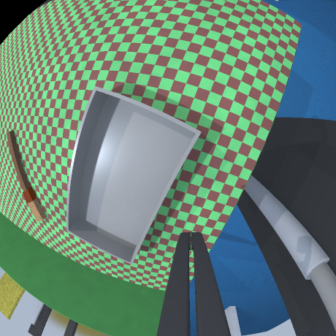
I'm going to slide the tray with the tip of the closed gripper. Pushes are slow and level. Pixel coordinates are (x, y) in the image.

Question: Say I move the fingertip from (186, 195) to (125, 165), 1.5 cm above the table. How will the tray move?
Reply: It slides, and turns counterclockwise by about 25° (seen from above).
